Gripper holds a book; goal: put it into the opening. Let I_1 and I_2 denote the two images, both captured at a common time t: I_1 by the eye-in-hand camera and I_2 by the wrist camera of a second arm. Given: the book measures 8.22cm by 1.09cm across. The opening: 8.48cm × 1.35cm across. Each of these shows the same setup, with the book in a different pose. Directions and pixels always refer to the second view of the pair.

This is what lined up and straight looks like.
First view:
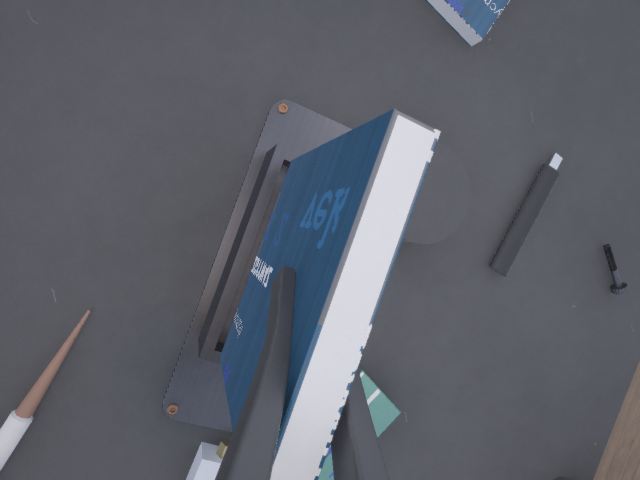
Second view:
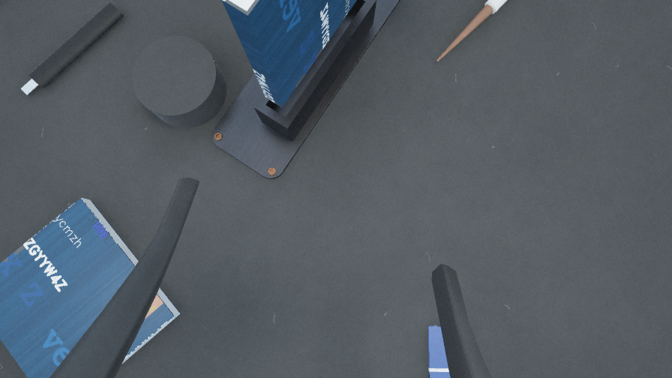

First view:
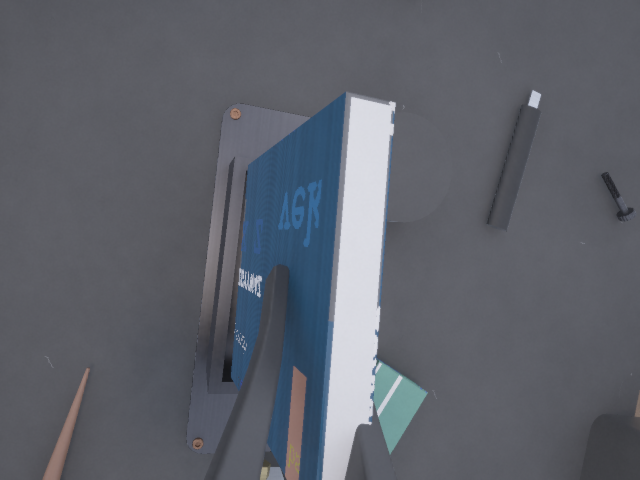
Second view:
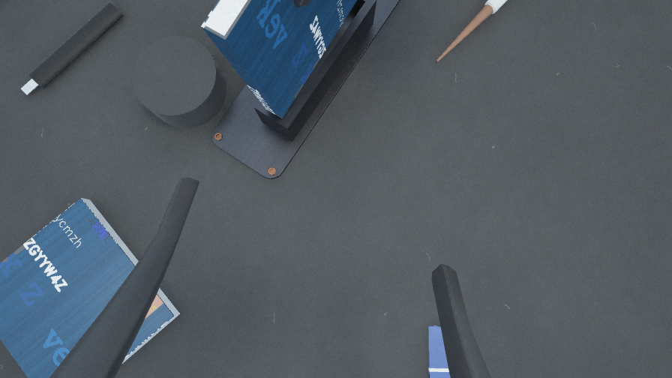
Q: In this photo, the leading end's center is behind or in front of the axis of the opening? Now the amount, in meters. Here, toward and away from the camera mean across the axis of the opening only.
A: in front, 0.0026 m
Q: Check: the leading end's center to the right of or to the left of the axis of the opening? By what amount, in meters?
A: left, 0.0022 m
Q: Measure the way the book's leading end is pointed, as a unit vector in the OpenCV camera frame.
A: [0.10, 0.15, 0.98]

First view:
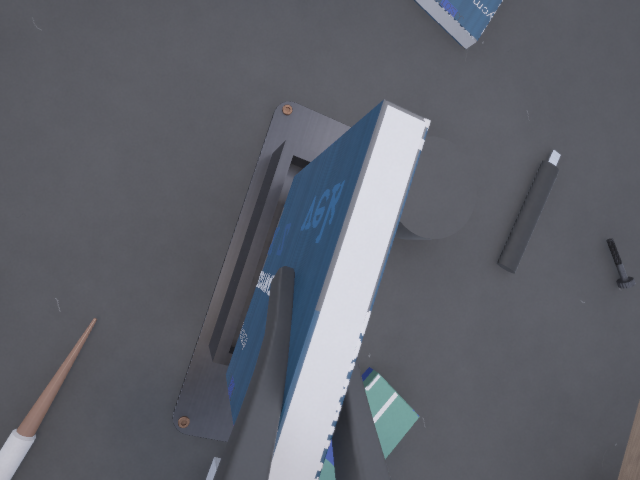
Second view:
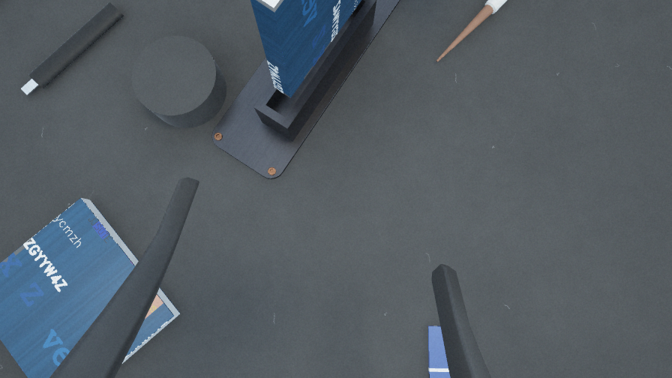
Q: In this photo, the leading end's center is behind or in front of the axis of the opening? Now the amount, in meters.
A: behind, 0.0067 m
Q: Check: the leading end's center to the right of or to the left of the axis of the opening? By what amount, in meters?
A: right, 0.0051 m
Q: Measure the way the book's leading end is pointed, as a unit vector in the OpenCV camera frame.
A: [-0.04, 0.13, 0.99]

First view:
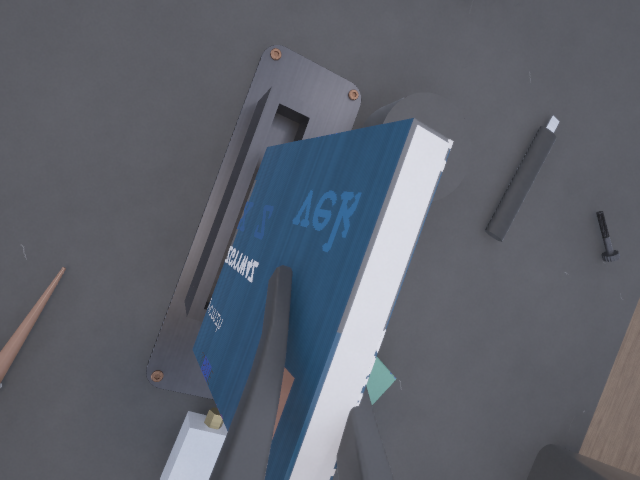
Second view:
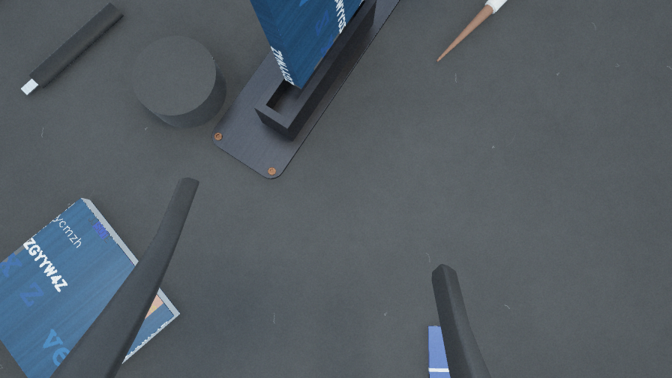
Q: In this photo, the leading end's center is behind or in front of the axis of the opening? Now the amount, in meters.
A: behind, 0.0133 m
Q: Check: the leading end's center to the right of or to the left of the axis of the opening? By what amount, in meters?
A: right, 0.0103 m
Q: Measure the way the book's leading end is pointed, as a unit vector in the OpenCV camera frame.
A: [0.10, 0.22, 0.97]

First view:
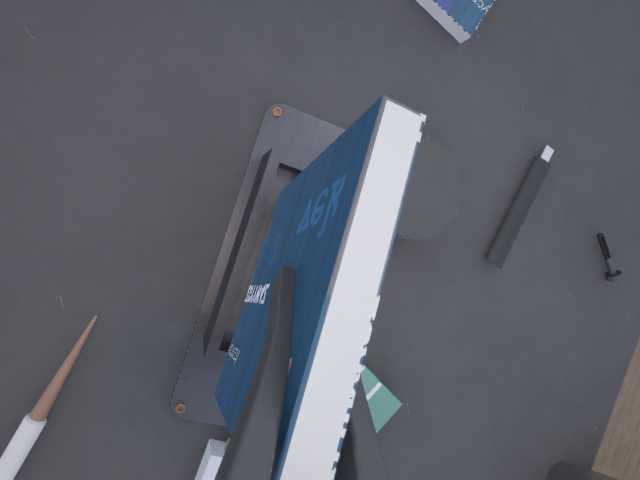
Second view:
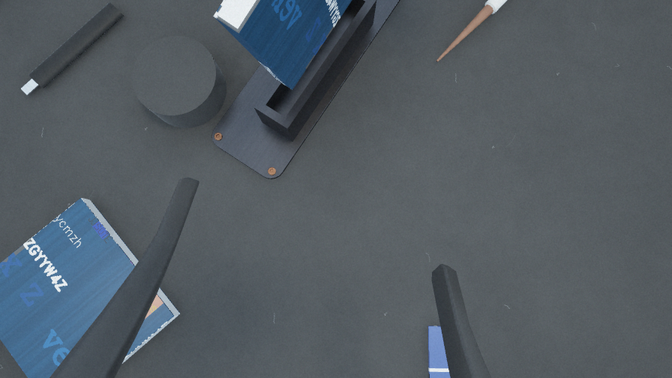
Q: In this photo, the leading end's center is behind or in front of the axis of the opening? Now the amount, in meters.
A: behind, 0.0086 m
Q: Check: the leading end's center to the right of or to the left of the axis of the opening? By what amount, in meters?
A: right, 0.0069 m
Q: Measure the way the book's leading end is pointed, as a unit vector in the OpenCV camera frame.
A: [0.10, -0.01, 0.99]

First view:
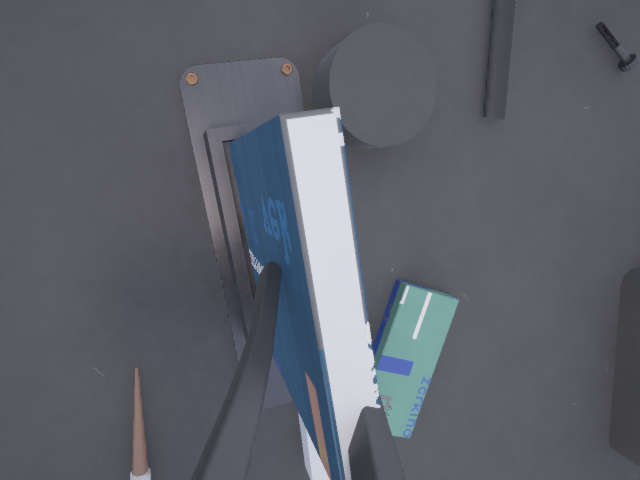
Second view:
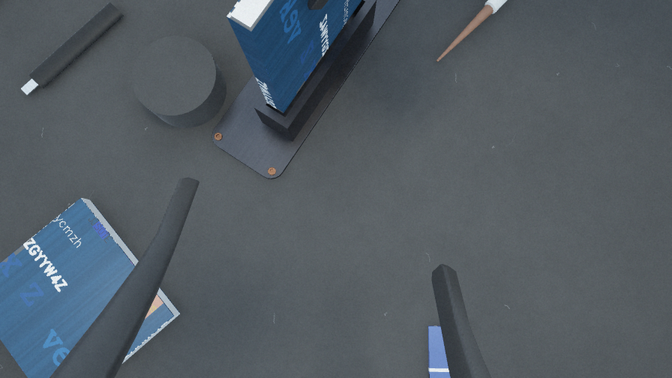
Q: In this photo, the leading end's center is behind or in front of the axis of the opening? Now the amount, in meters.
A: behind, 0.0005 m
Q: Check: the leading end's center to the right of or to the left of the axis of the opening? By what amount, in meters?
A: left, 0.0006 m
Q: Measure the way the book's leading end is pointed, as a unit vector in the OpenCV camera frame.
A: [0.01, 0.15, 0.99]
